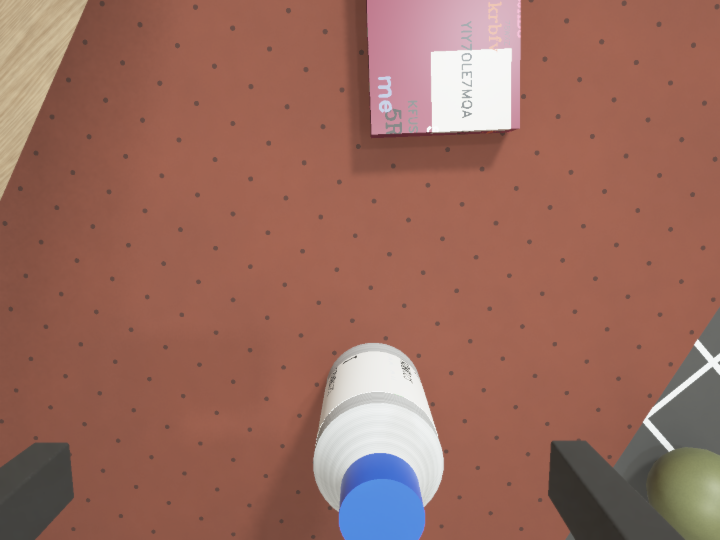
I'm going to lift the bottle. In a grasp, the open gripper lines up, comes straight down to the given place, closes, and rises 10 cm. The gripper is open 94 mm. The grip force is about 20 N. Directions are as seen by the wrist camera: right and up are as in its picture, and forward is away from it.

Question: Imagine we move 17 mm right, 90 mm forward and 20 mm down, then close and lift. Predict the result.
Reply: It slips out of the fingers as they lift.

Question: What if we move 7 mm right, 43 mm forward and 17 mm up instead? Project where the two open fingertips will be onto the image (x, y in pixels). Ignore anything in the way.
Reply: (179, 350) and (517, 348)
